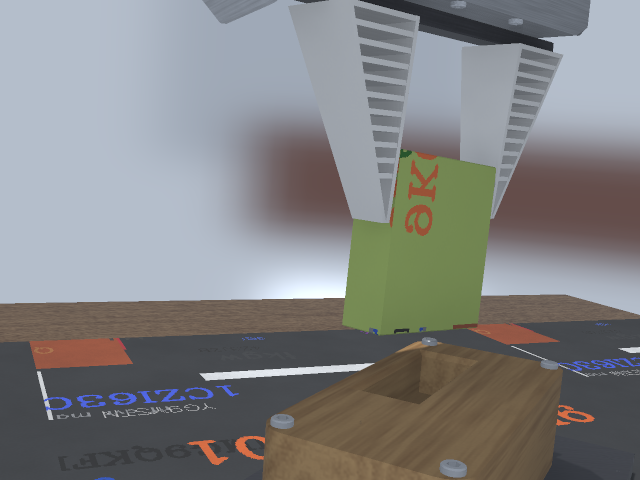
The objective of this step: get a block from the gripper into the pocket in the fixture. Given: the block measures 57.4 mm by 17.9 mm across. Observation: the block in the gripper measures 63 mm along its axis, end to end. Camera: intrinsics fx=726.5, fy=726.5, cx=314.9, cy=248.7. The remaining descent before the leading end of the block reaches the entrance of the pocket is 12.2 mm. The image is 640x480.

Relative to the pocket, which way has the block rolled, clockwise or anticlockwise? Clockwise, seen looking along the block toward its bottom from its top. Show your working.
Across its bottom, its midline runs from (395, 322) to (431, 331)
Matched to the pocket, that would run from (391, 322) to (434, 330)
So it's rolled about 18° clockwise
So: clockwise
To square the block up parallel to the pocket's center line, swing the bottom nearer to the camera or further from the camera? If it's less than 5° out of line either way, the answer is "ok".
ok
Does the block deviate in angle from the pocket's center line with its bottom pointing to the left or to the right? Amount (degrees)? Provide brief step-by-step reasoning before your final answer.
Bottom at (413, 326)
50 mm back along its center line: (428, 192)
If it were straight, that would be at (425, 192)
The difference has a component of 3.0 px to the right
At about 2.77 px/mm, that's 3.0 / 2.77 = 1.1 mm
Its top leans asin(1.1 / 50) = 1° that way, so its bottom points to the left
So: 1° left
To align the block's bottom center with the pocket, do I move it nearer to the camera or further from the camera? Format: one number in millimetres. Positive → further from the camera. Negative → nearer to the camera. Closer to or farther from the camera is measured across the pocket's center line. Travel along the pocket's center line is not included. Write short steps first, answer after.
Bottom at (413, 326), pocket at (419, 373)
Gap along the axis ≈ 12.2 mm
Pushed straight in, it lands at (410, 358)
Its miss has a component of 13.4 px further from the camera
Scale that way ≈ 0.75 px/mm
Offset = 13.4 / 0.75 = 17.9 mm
So: -17.9
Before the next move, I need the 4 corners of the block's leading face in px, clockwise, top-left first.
(343, 325), (440, 319), (475, 327), (379, 335)
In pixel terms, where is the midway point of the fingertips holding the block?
(427, 218)
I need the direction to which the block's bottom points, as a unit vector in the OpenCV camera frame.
[-0.10, 0.99, 0.07]
